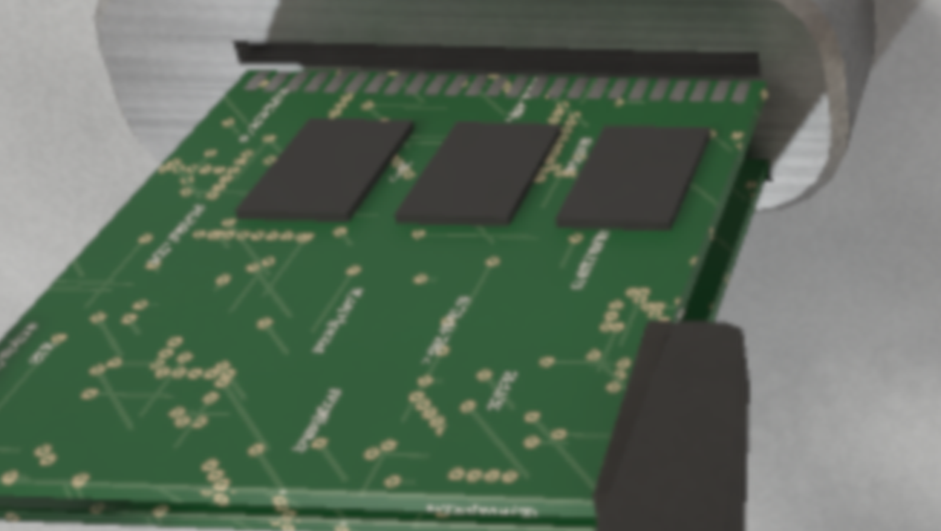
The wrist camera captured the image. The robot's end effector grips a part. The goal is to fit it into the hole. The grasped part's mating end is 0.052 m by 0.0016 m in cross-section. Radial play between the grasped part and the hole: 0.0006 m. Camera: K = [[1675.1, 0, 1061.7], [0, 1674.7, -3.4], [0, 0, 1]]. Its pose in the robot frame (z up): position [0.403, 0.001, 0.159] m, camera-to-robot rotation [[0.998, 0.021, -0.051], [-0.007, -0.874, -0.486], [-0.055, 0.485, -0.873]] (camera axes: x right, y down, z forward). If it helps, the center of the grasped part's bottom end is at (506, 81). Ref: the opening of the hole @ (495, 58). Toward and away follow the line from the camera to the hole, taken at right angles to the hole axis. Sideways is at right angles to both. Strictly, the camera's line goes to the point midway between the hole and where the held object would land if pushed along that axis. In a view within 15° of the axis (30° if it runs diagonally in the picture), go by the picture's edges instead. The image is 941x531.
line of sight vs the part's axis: 38 degrees
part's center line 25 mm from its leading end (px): (406, 235)
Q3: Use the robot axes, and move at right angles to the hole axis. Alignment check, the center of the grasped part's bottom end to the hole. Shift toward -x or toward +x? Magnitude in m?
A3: 0.0015 m -x
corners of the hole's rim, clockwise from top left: (232, 40), (758, 52), (761, 76), (239, 64)
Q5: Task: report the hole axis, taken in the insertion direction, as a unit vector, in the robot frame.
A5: [0.00, 0.00, -1.00]
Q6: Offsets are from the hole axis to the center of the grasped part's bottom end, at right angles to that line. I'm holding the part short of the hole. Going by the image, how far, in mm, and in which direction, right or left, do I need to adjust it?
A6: 2.1 mm, left
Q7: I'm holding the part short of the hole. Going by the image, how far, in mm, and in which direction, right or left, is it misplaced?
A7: 2.1 mm, right
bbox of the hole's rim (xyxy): [232, 40, 761, 76]
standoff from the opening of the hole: 0.0019 m
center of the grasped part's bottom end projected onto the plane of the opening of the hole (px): (513, 70)
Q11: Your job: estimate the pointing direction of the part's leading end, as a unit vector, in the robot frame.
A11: [0.00, 0.00, -1.00]
